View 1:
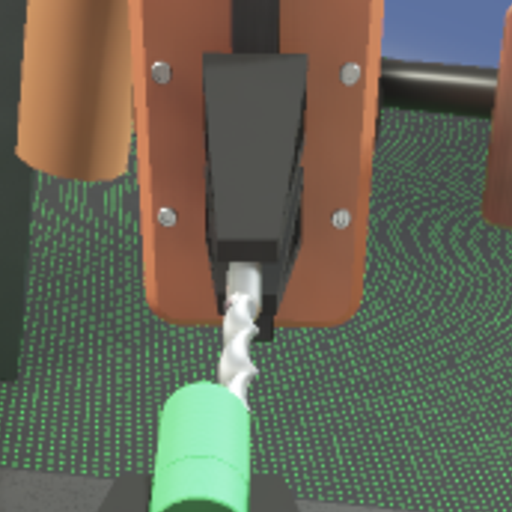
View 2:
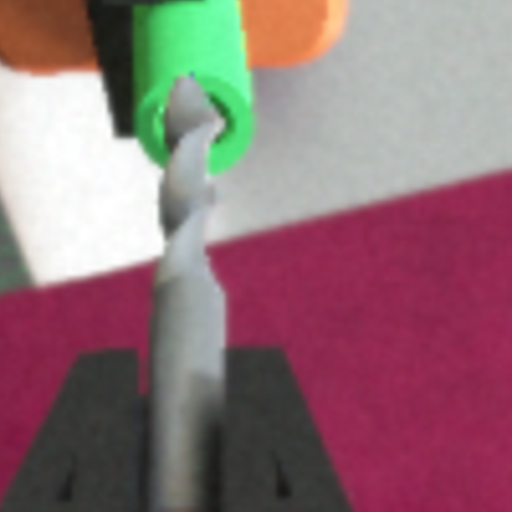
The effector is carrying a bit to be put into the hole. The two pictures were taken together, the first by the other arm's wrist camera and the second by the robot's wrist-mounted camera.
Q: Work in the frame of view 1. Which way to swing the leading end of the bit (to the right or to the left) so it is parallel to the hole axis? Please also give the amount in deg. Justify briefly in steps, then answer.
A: Leading end at (235, 411)
50 mm back along its center line: (244, 273)
If it were straight, that would be at (237, 259)
The difference has a component of 8.1 px to the right
At about 5.83 px/mm, that's 8.1 / 5.83 = 1.4 mm
Its back end leans asin(1.4 / 50) = 2° that way, so its leading end points to the left
Final answer: right, 2°
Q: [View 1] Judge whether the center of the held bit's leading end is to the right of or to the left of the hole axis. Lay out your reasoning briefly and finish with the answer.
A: Leading end at (235, 411), hole at (205, 420)
Gap along the axis ≈ 2.0 mm
Pushed straight in, it lands at (235, 420)
Its miss has a component of 30.6 px to the right
Scale that way ≈ 7.83 px/mm
Offset = 30.6 / 7.83 = 3.9 mm
Final answer: right
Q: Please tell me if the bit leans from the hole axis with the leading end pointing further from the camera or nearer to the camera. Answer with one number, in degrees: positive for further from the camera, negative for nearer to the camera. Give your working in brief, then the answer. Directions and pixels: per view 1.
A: Leading end at (235, 411)
50 mm back along its center line: (244, 273)
If it were straight, that would be at (237, 259)
The difference has a component of 13.2 px further from the camera
At about 5.54 px/mm, that's 13.2 / 5.54 = 2.4 mm
Its back end leans asin(2.4 / 50) = 3° that way, so its leading end points nearer to the camera
Final answer: -3
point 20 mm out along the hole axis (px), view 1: (209, 347)
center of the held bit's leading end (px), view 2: (194, 99)
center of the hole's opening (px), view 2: (194, 126)
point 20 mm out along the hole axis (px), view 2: (202, 242)
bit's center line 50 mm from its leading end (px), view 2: (183, 437)
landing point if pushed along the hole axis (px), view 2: (194, 88)
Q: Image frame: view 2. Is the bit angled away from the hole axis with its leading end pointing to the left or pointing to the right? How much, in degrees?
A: right, 3°
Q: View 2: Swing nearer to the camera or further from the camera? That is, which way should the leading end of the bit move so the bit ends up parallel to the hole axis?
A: nearer
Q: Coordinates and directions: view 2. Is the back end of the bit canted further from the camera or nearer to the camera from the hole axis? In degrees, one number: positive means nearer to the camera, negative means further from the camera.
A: 2
